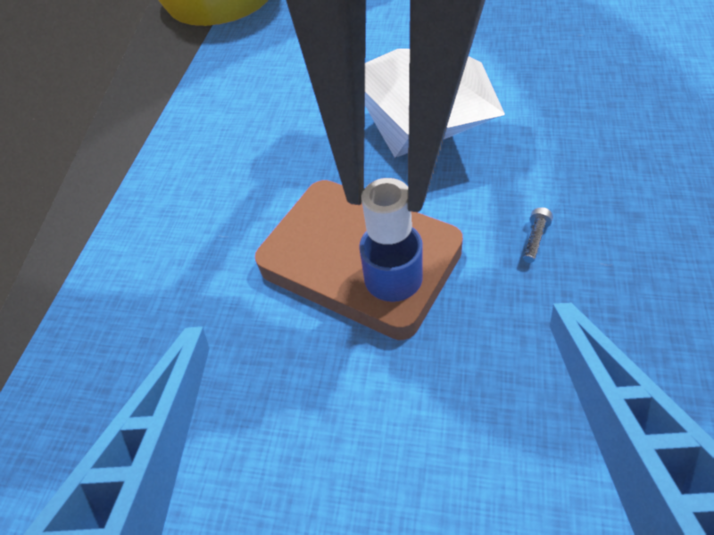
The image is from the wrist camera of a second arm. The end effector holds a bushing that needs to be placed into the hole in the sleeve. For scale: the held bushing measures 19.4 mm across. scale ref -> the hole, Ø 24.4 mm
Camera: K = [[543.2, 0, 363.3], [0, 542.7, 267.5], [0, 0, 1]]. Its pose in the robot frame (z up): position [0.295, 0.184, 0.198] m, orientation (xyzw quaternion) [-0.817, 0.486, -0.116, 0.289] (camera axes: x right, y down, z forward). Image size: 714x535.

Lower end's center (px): (388, 226)
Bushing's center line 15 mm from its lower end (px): (386, 202)
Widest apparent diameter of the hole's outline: 54 px
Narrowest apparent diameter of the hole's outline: 42 px
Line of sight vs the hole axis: 38°
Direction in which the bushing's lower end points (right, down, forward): [0.11, 0.60, 0.80]
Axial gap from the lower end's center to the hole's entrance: 14.2 mm
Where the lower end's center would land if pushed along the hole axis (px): (390, 246)
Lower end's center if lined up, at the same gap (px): (388, 224)
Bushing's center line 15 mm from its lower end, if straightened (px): (386, 202)

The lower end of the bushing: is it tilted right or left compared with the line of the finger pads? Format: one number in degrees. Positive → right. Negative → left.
0

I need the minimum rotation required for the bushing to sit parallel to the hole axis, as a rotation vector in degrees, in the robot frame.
[1, 0, 0]

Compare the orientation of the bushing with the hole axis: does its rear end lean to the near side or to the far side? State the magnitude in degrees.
Far side, 1°

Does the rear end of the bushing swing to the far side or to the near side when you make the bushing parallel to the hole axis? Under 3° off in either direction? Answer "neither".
neither

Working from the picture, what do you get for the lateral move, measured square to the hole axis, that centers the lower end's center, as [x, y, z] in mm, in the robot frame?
[1.1, 0.6, 0.0]

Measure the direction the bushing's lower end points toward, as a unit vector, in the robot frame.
[0.00, -0.02, -1.00]

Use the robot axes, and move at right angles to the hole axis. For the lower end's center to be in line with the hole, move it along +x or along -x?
+x

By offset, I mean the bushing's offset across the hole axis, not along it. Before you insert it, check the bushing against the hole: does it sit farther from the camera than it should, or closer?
Closer

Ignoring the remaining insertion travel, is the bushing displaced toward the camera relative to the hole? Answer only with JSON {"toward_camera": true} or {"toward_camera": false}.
{"toward_camera": true}
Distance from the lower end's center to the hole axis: 1.3 mm
